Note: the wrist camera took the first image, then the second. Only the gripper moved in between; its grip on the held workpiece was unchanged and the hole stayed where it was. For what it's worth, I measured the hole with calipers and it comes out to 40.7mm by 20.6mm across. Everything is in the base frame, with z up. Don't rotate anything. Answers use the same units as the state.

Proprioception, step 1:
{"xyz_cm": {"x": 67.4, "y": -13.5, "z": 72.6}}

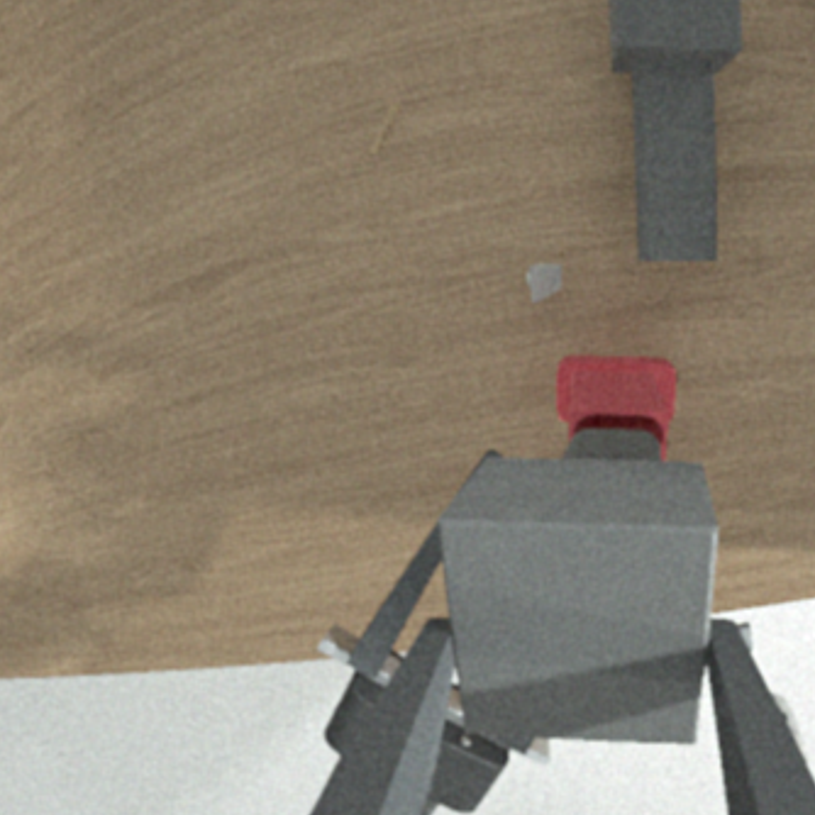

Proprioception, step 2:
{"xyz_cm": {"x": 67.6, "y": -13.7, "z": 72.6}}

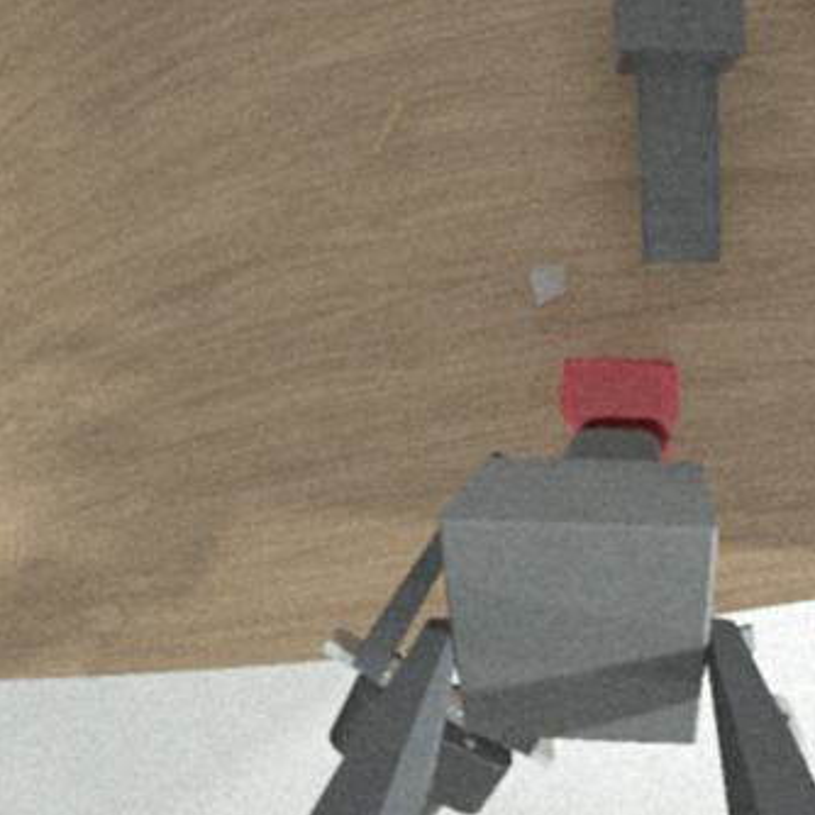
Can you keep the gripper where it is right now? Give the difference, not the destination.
{"x": 0.0, "y": 0.0, "z": 0.0}
